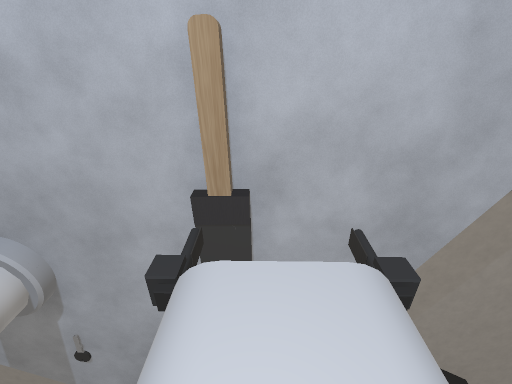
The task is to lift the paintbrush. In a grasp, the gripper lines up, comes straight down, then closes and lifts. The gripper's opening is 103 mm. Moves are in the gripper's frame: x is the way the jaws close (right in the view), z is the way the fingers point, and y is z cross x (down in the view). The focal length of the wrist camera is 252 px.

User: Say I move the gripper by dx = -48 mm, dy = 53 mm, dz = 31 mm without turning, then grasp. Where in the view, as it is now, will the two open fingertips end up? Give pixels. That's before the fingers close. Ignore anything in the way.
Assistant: (163, 261) and (276, 262)

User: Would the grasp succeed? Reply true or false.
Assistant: true

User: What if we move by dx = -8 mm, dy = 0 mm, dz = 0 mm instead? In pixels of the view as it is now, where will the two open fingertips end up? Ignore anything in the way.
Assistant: (191, 234) and (337, 236)

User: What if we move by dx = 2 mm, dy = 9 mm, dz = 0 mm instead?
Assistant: (207, 245) and (350, 246)
